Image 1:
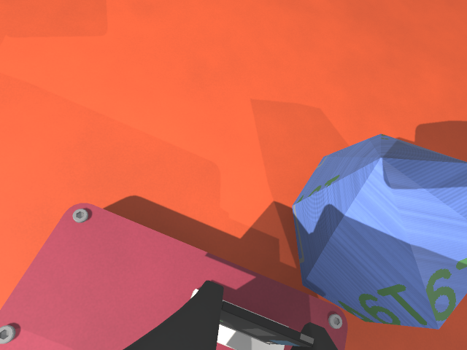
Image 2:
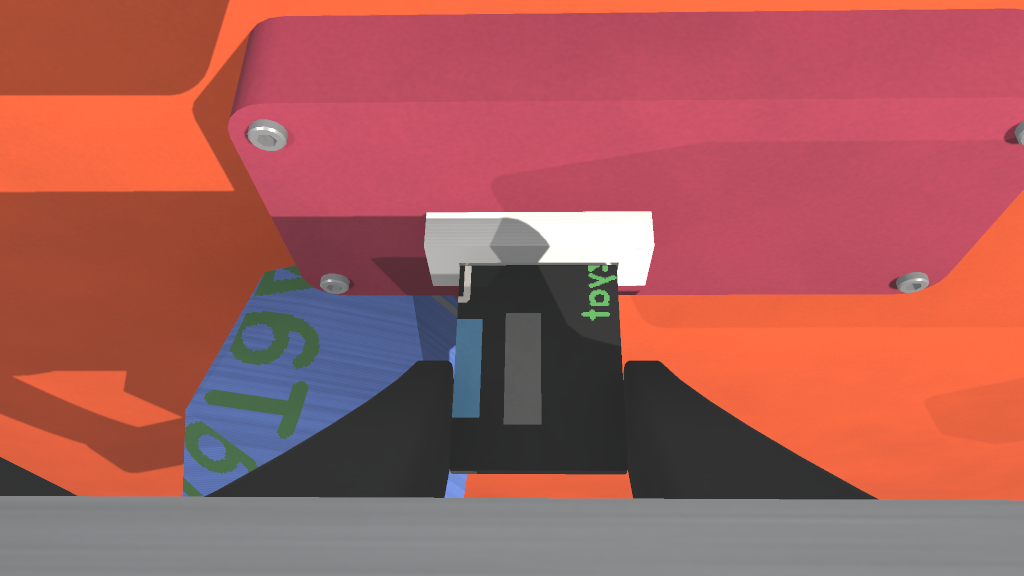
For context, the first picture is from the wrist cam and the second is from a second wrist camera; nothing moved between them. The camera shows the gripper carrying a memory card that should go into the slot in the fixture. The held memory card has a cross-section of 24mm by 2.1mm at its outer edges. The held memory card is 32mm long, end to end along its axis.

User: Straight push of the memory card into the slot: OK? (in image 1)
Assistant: Yes. It's lined up and straight, so slide it straight in.
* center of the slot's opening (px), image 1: (236, 326)
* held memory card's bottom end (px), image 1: (237, 326)
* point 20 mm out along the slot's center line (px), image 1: (253, 325)
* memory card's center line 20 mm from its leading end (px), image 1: (254, 325)
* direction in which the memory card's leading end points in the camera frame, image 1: [-0.22, 0.43, 0.88]
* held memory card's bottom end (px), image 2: (538, 267)
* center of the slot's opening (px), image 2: (538, 266)
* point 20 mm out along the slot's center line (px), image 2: (539, 388)
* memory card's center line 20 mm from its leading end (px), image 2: (538, 389)
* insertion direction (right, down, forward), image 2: [0.01, -0.88, 0.48]
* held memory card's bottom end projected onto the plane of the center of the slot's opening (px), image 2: (538, 267)
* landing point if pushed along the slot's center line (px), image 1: (237, 326)
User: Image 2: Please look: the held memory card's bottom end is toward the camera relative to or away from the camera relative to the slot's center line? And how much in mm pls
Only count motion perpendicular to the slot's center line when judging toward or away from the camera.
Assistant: 0.1 mm away
